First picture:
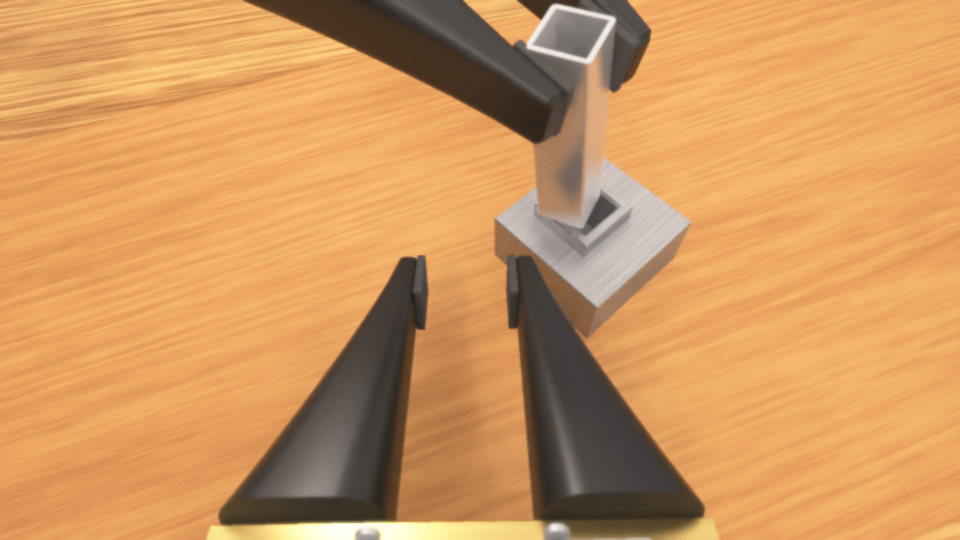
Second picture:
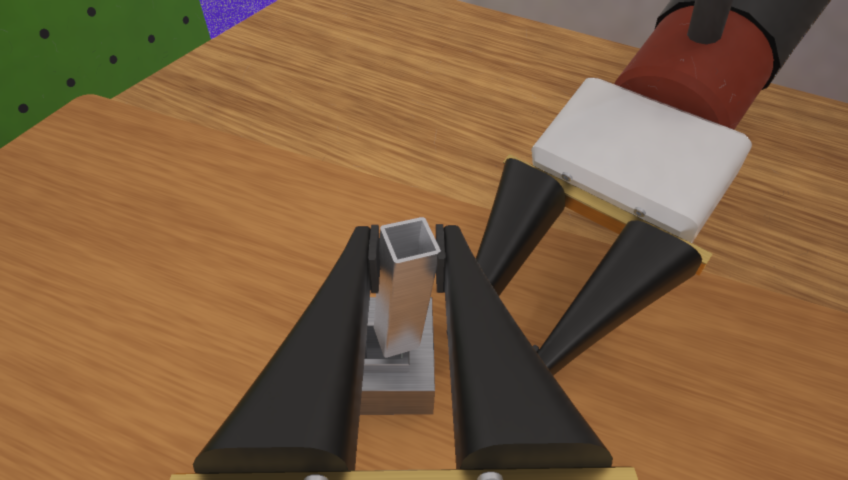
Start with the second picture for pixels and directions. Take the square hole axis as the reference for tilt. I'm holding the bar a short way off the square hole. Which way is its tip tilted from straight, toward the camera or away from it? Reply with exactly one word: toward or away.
away
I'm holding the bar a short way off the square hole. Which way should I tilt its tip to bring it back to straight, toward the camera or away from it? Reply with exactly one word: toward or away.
toward
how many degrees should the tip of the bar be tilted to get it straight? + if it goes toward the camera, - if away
+3°
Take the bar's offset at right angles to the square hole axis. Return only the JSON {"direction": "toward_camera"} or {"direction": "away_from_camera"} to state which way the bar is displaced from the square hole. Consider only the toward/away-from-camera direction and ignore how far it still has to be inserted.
{"direction": "toward_camera"}
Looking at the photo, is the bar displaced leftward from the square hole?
No
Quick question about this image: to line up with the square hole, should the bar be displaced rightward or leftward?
It should be displaced leftward.
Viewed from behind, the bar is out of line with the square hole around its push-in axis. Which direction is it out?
Counterclockwise
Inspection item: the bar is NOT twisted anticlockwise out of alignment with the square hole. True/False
False
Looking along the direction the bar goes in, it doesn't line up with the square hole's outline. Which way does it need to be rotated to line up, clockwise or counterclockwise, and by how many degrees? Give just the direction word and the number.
clockwise 20
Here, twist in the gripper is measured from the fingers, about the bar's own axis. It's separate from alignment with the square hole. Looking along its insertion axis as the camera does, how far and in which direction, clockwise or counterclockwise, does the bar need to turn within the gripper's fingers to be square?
It needs to turn 20° clockwise in the fingers.
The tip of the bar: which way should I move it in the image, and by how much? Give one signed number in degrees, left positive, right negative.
-5°
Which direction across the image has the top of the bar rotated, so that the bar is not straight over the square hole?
Right
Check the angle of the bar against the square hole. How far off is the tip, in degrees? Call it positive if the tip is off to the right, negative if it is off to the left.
-5°
